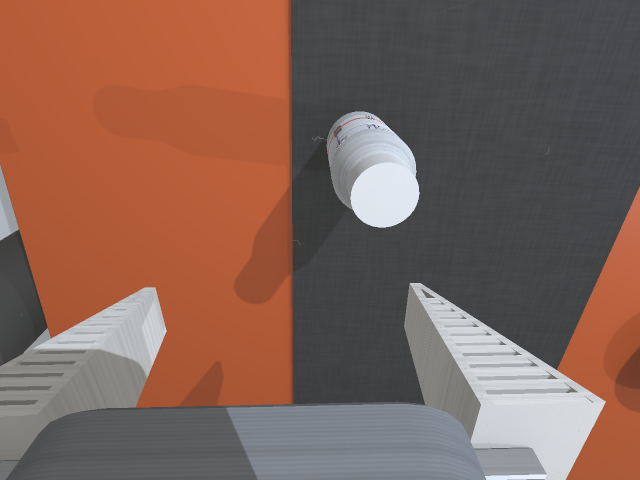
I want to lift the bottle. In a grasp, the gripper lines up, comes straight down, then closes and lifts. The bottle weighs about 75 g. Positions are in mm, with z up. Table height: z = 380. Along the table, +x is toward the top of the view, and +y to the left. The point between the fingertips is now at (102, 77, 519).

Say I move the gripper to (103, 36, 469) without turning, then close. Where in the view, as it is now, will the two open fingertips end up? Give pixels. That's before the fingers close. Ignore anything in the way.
(294, 235) and (471, 233)

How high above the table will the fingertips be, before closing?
89 mm

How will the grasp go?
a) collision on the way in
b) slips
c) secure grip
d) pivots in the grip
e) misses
b

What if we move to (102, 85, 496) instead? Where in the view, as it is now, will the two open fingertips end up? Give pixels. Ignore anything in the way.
(162, 271) and (372, 267)

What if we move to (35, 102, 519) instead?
(132, 443) and (328, 438)

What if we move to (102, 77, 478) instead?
(196, 249) and (384, 246)

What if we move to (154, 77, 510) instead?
(136, 141) and (419, 138)

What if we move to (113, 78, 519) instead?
(151, 280) and (408, 276)

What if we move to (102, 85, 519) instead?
(136, 310) and (382, 305)

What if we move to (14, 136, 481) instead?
(109, 398) and (261, 395)
